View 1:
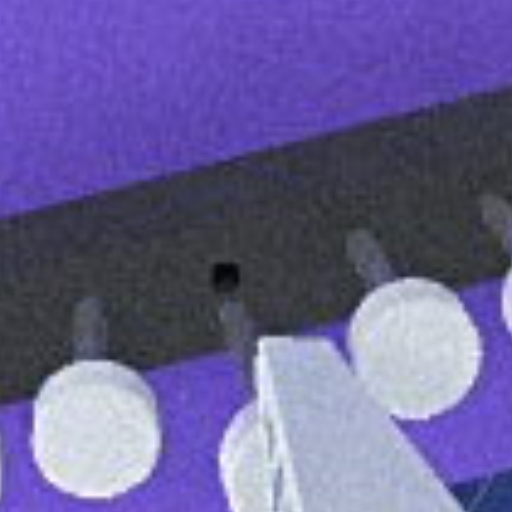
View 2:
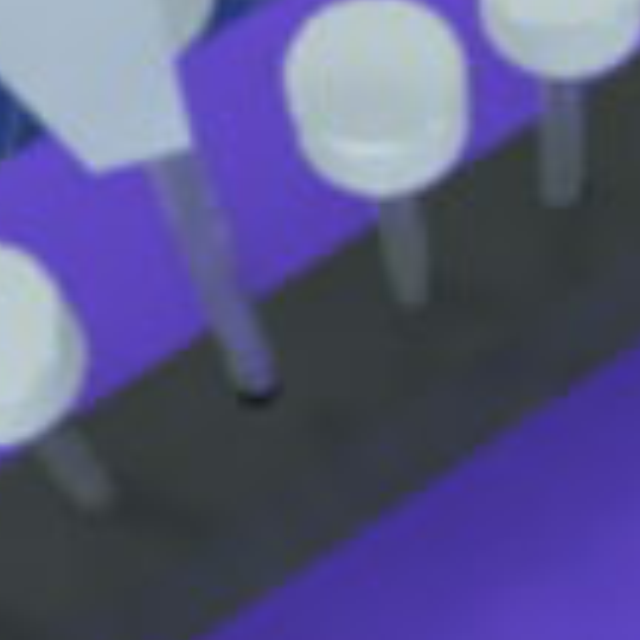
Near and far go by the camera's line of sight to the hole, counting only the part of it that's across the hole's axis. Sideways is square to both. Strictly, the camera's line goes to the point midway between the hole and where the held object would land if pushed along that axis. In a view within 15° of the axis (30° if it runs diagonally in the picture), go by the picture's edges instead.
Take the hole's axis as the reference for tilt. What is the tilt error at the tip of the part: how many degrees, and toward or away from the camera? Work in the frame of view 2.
7° toward the camera
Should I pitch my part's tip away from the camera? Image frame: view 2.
Yes.
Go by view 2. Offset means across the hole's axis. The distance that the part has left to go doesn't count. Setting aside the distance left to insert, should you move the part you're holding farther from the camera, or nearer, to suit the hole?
Farther
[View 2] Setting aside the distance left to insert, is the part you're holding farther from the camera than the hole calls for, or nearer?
Nearer
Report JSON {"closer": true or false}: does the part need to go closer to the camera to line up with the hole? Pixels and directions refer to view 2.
{"closer": false}
